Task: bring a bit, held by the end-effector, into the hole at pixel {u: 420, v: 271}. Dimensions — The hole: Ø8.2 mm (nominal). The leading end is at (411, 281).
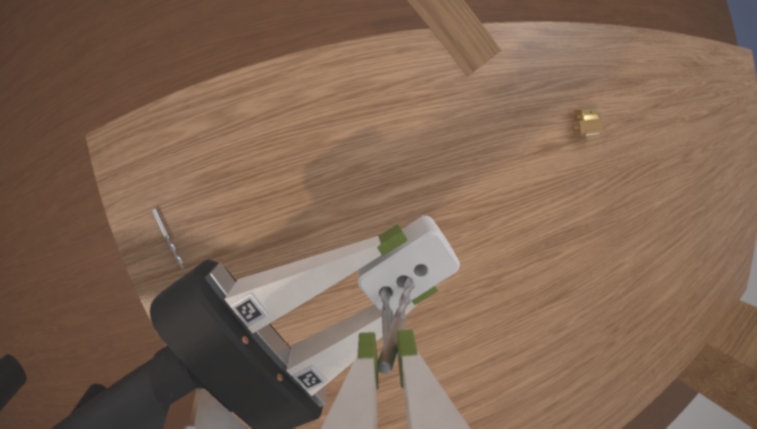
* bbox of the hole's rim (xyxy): [413, 264, 427, 277]
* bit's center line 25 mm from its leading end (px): (404, 304)
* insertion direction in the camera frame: [-0.03, -0.29, 0.96]
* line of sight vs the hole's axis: 28°
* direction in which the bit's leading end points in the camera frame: [0.21, -0.28, 0.94]
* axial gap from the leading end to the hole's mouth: 1 mm
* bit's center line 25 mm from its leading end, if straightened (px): (416, 305)
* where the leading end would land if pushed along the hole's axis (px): (411, 280)

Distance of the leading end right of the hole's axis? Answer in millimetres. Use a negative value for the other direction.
-7

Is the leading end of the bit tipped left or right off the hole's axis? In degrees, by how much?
14° right

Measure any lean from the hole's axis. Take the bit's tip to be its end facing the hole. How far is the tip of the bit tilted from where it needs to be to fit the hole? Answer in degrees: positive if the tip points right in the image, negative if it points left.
+14°

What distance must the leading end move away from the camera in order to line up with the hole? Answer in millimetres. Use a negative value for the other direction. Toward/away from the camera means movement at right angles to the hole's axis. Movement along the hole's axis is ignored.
-5

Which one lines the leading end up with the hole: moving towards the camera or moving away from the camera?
towards

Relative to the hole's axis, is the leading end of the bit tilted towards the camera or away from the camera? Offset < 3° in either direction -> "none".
away

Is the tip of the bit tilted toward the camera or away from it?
away
